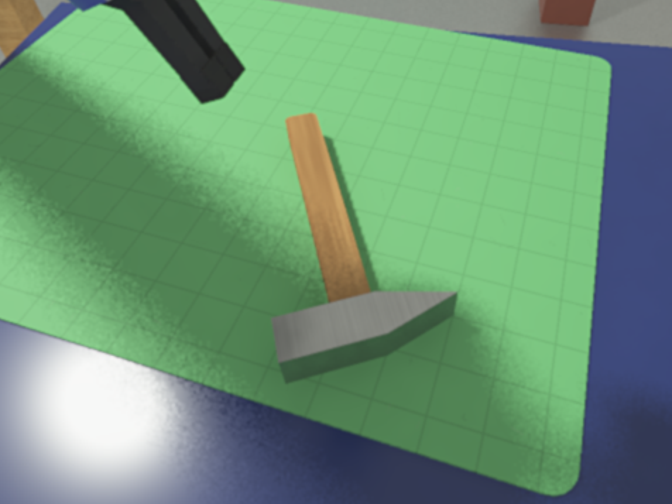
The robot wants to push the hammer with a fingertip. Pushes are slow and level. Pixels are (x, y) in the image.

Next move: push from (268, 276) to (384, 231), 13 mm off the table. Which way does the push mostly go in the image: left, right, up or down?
right

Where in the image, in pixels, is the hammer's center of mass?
(349, 316)

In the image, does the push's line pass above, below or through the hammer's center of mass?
Above it

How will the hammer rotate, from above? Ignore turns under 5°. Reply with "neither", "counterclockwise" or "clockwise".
clockwise
